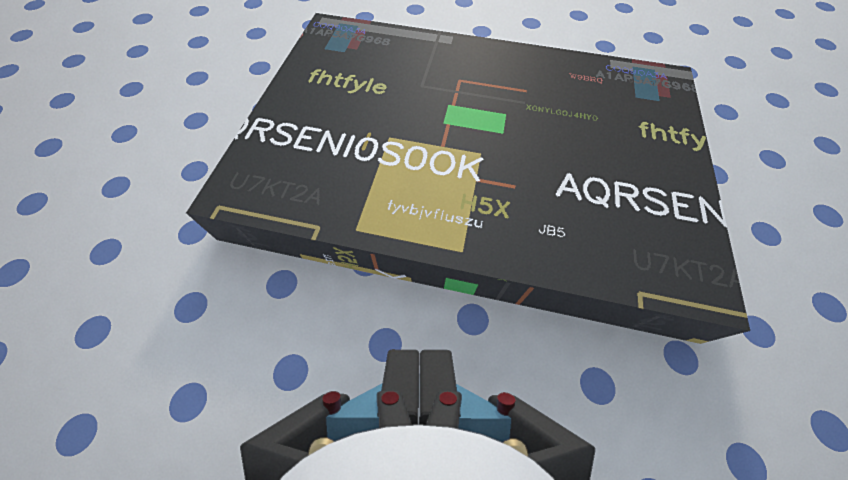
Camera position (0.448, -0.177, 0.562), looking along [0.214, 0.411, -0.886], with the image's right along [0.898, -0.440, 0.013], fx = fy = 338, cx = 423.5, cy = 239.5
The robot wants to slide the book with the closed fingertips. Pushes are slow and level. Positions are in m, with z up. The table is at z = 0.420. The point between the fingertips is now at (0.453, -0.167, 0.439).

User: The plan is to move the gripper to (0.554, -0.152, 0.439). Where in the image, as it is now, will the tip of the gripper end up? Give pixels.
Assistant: (619, 231)

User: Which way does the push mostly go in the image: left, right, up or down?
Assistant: right

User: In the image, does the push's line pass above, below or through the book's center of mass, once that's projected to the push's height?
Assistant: Below it

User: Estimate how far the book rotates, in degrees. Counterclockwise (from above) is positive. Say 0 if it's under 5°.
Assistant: 19
